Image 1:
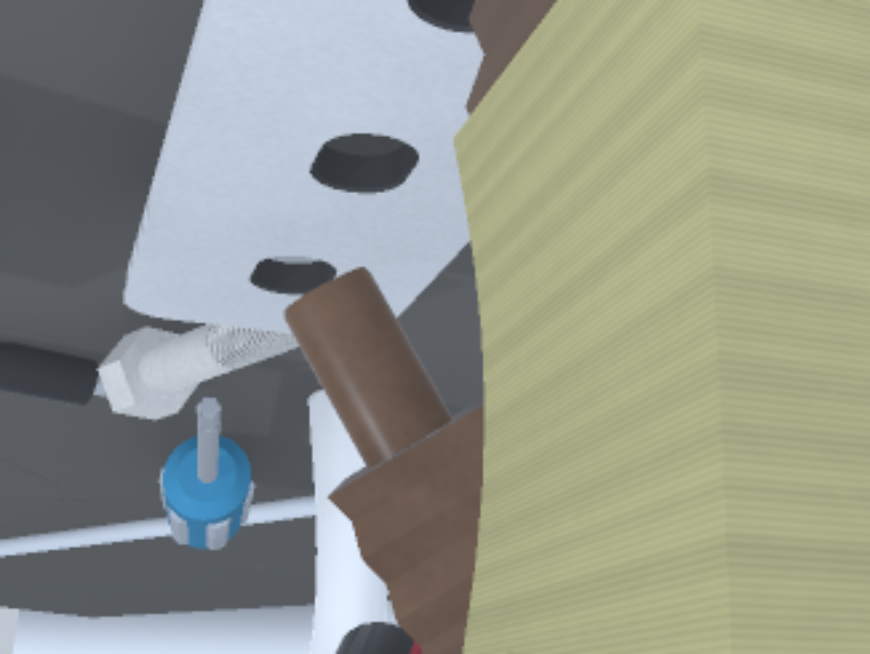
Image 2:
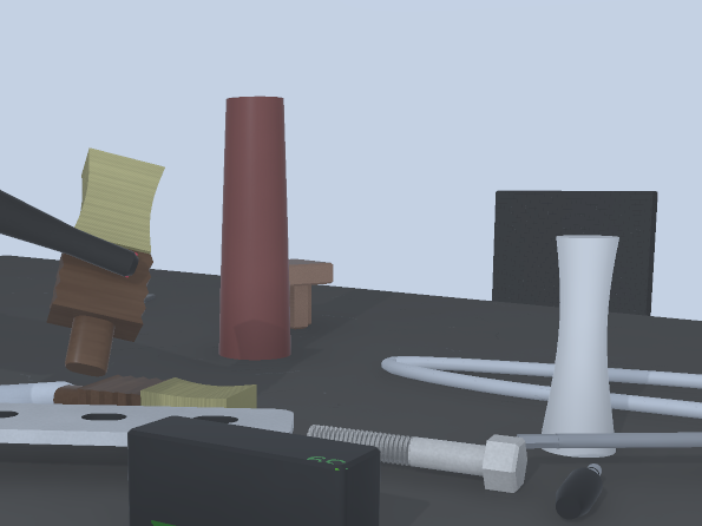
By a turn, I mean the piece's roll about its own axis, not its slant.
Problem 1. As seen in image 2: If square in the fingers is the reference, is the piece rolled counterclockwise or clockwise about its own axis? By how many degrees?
7° counterclockwise
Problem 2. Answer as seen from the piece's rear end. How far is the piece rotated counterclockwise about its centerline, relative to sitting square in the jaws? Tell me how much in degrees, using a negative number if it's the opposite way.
-7
